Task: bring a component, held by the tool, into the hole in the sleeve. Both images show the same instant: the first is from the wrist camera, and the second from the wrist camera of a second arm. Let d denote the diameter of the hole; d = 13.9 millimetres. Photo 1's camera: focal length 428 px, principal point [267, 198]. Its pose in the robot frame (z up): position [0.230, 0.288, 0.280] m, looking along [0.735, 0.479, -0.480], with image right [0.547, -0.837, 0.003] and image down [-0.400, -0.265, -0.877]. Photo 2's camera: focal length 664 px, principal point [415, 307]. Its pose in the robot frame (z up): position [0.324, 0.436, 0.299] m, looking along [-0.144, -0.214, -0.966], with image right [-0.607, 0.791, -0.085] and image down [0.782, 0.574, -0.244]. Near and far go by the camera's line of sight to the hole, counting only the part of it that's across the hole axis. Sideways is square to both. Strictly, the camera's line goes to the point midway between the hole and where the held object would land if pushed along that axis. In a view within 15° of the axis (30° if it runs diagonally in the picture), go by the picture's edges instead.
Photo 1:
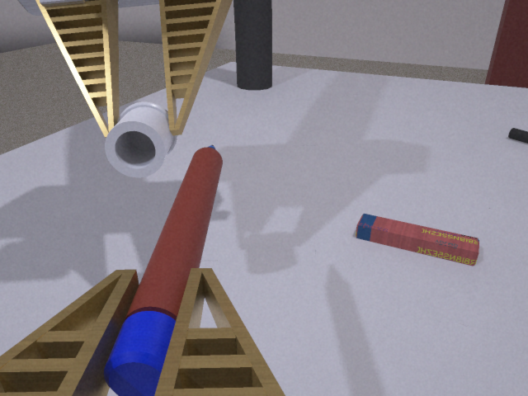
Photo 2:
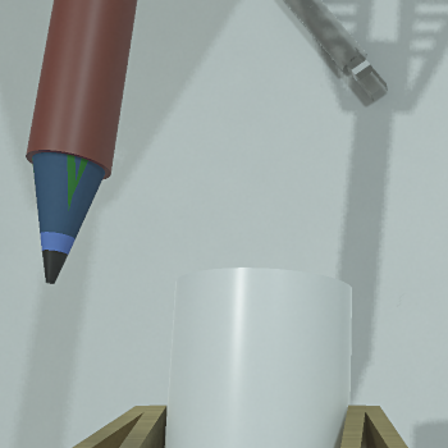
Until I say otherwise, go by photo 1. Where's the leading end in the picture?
[212, 146]

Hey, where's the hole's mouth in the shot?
[135, 150]

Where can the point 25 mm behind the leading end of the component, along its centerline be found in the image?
[203, 173]

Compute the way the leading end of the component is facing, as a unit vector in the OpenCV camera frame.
[-0.01, -0.43, 0.90]

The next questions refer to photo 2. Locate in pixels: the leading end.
[50, 283]

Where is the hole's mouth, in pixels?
[266, 288]

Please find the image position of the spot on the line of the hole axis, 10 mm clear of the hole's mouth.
[269, 209]

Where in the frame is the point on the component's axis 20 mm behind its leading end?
[75, 132]

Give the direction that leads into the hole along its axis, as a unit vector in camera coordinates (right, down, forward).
[0.00, 0.98, -0.18]

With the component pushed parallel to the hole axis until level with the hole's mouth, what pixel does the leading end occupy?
[49, 290]

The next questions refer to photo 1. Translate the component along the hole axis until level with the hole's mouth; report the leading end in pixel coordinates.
[212, 145]

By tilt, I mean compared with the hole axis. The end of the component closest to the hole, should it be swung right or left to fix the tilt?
It should be swung left.

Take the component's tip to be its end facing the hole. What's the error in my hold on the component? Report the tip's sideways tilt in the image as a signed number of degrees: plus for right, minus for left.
3°

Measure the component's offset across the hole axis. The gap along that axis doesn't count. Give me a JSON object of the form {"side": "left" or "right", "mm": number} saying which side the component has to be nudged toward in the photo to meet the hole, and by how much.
{"side": "left", "mm": 23.8}

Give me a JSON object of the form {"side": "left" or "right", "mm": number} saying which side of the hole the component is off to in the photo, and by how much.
{"side": "right", "mm": 23.8}

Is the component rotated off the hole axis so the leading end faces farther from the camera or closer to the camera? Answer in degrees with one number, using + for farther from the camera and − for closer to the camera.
-2

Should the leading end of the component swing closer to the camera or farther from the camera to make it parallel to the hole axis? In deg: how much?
2° farther

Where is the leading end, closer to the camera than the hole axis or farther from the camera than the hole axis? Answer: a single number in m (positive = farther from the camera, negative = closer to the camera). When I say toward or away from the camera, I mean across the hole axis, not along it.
-0.0128

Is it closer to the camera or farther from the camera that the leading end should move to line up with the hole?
farther

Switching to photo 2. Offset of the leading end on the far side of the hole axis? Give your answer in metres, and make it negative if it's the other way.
+0.0111

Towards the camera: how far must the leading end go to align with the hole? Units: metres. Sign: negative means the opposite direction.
+0.0111
